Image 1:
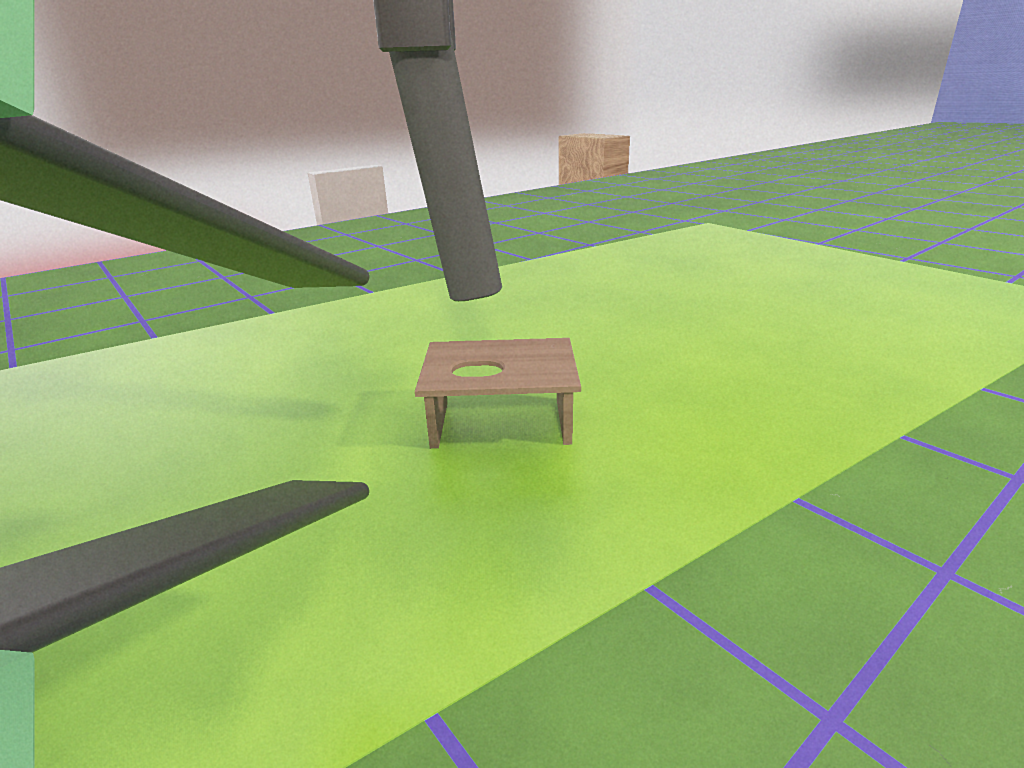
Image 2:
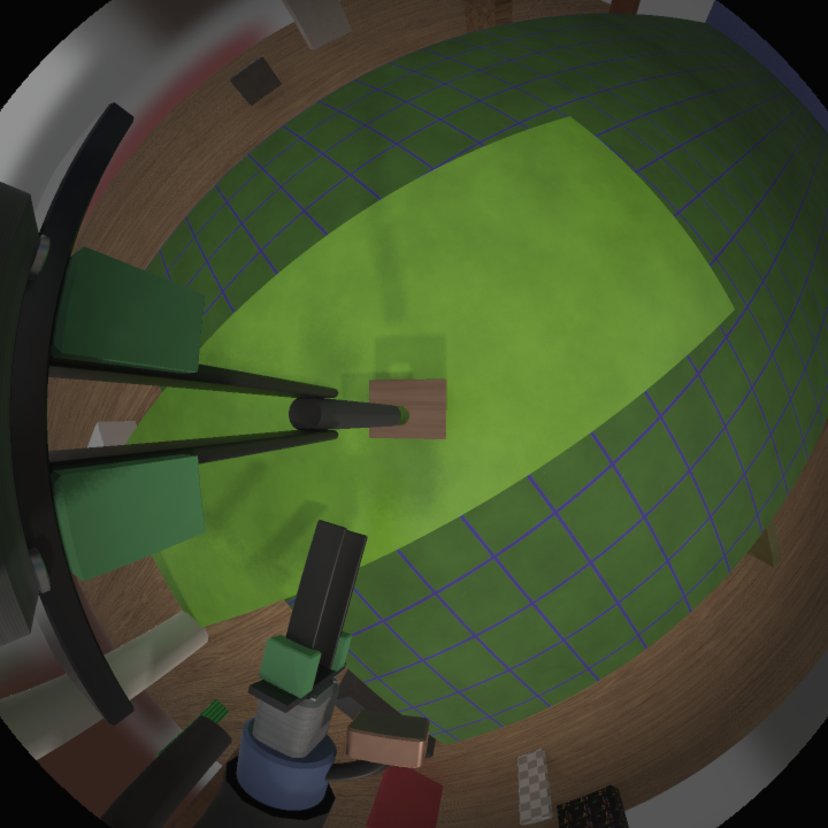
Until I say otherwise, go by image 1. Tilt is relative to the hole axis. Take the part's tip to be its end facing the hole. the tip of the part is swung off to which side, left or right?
right
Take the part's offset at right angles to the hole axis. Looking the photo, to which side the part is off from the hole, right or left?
Right
